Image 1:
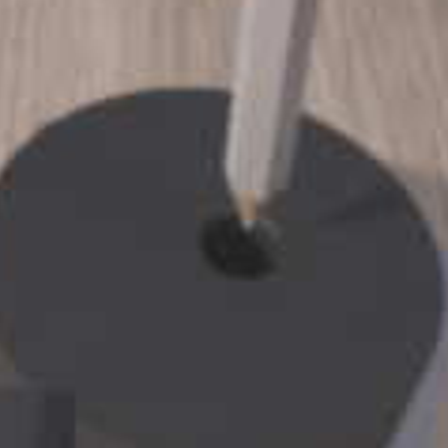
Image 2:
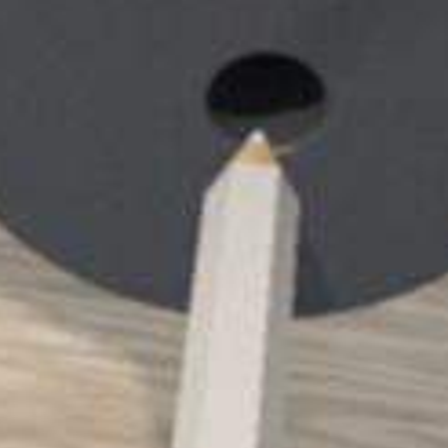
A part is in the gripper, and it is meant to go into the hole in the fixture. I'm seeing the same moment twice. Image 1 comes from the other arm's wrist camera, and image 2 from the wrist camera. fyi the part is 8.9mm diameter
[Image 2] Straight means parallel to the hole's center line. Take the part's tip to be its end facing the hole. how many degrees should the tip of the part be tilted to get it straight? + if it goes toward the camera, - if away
+5°
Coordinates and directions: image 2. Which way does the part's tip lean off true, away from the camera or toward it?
Away
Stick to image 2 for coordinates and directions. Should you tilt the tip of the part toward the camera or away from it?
toward
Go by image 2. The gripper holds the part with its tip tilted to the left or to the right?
The tip is tilted to the right.
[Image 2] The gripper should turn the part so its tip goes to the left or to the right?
So the tip goes to the left.
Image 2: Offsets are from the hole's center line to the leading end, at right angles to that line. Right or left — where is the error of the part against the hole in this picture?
Left
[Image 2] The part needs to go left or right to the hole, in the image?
Right
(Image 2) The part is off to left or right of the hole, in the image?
Left
